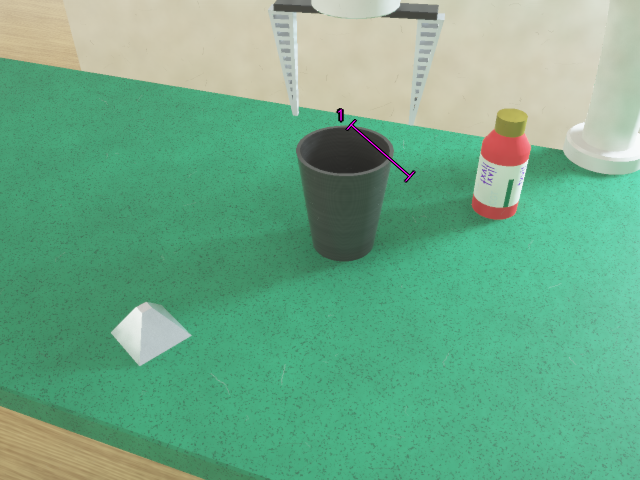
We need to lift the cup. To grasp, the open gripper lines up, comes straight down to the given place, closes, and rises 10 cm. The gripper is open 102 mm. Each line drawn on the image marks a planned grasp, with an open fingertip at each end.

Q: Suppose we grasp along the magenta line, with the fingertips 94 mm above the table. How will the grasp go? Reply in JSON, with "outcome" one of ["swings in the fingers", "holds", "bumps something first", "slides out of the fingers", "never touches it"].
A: {"outcome": "slides out of the fingers"}
